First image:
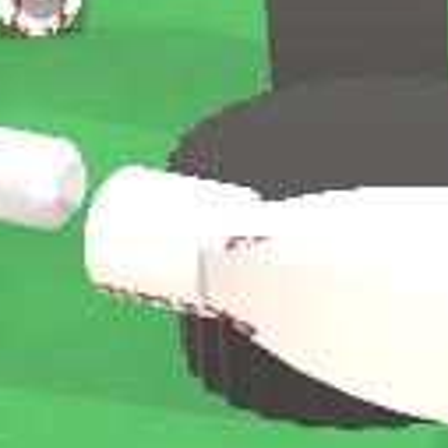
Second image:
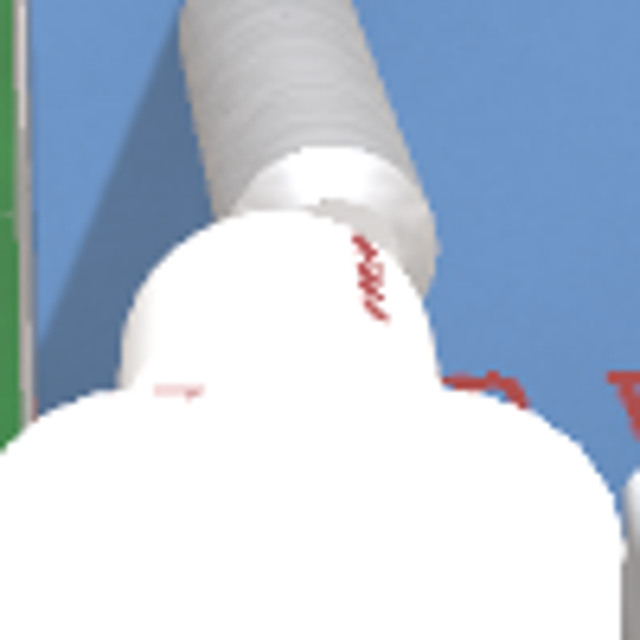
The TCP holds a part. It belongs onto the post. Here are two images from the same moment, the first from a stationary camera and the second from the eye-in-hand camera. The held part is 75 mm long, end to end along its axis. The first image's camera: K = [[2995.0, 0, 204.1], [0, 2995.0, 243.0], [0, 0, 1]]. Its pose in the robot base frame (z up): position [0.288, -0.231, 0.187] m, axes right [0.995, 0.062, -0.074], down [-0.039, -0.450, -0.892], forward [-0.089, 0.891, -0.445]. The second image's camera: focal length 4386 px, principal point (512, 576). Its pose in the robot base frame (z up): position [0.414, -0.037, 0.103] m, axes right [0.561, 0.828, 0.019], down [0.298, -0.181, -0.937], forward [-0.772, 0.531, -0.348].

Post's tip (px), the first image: (71, 187)
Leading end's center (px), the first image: (121, 230)
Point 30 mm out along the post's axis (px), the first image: (305, 232)
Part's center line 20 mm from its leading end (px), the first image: (273, 262)
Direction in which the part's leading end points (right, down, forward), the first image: [-0.83, -0.17, 0.54]
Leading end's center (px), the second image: (277, 363)
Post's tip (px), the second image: (334, 262)
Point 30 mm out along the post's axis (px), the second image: (393, 467)
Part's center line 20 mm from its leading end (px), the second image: (285, 498)
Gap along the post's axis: 8.5 mm
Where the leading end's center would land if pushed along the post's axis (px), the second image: (265, 309)
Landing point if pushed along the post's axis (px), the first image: (57, 217)

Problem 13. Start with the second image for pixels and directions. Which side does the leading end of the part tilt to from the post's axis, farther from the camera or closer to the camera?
Farther

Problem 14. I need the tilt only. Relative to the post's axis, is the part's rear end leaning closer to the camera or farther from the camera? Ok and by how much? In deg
2° closer

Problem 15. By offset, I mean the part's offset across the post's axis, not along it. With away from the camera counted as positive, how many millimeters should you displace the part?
-1.4 mm

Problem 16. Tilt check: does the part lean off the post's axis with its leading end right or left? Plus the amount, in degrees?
3° right

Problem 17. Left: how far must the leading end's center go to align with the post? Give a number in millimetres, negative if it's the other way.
-3.7
